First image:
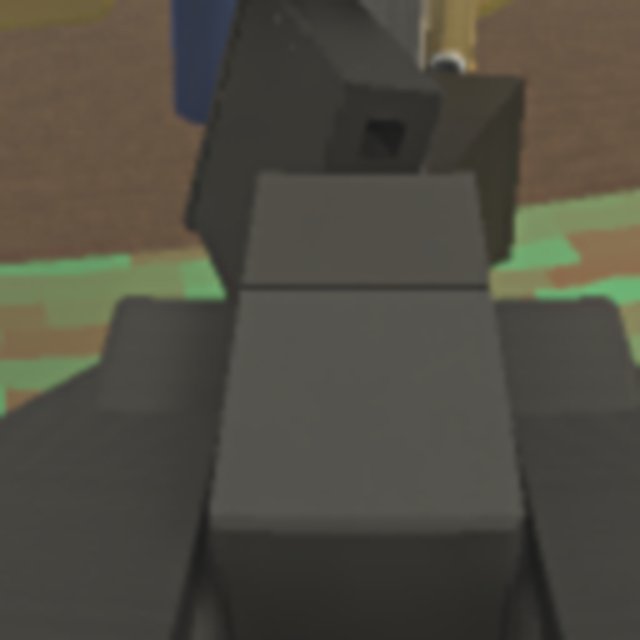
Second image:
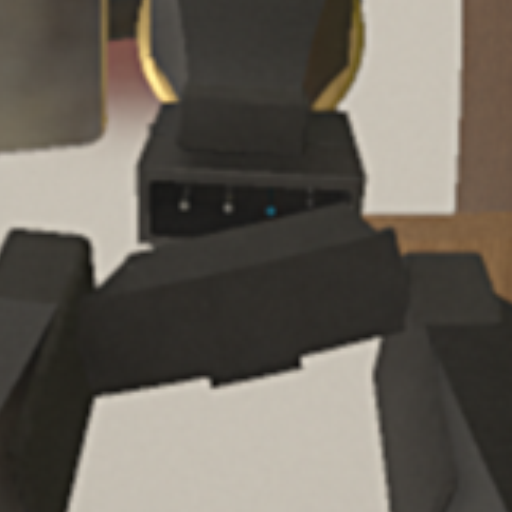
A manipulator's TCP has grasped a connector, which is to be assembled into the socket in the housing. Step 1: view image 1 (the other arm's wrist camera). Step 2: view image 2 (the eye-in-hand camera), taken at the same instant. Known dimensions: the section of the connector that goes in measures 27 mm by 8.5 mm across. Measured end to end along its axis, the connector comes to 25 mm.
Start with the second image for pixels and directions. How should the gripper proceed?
Tilt the connector's back end 21.2° away from the camera, pivoting on its leading end. Twist it 16.8° clockwise, as seen from its back end. Shift the connector 1.3 mm away from the camera. Then push it straight in.
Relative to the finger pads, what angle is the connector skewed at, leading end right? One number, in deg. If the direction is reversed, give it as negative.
+0.3
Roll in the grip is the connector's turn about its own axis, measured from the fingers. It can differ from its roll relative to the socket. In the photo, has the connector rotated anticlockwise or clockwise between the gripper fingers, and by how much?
It has rotated 16.7° anticlockwise between the fingers.
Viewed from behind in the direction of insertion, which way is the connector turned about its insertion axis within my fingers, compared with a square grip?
Anticlockwise
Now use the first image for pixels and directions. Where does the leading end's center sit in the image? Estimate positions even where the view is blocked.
[349, 242]
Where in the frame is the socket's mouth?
[366, 367]
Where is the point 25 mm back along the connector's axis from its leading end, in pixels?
[257, 96]
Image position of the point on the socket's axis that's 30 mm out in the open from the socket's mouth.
[366, 139]
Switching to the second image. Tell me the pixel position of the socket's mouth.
[249, 214]
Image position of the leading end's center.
[245, 262]
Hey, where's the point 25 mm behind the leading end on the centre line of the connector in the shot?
[241, 320]
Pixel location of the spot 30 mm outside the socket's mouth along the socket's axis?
[241, 356]
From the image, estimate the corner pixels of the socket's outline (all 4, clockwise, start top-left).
[148, 179], [353, 190], [346, 246], [148, 236]
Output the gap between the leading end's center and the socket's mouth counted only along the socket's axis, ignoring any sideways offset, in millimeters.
14.2 mm
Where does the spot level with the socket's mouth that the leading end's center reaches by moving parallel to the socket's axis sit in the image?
[248, 206]
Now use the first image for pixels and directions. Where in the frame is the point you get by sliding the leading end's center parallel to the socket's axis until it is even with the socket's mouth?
[347, 365]
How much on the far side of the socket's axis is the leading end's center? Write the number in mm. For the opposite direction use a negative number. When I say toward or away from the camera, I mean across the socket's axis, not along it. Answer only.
-0.1
